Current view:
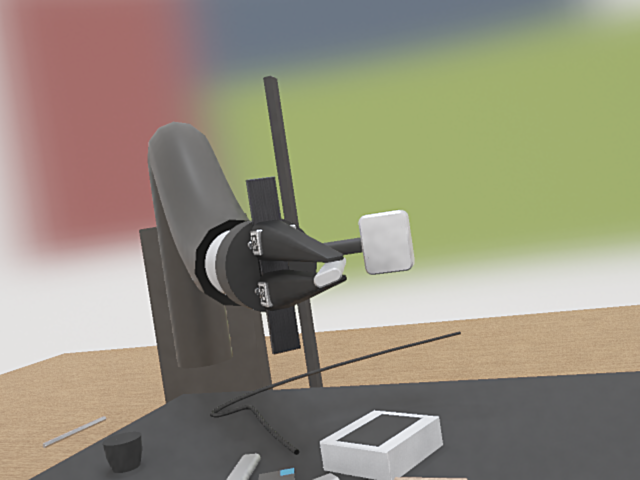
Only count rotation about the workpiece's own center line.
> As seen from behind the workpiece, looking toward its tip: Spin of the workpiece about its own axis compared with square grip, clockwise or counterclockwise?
clockwise
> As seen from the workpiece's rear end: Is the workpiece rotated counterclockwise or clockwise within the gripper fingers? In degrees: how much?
14° clockwise
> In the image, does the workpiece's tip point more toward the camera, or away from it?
toward
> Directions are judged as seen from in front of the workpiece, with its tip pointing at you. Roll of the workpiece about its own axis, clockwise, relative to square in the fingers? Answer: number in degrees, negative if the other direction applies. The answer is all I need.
-14
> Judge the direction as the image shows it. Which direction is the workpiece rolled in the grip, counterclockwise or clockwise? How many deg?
14° counterclockwise
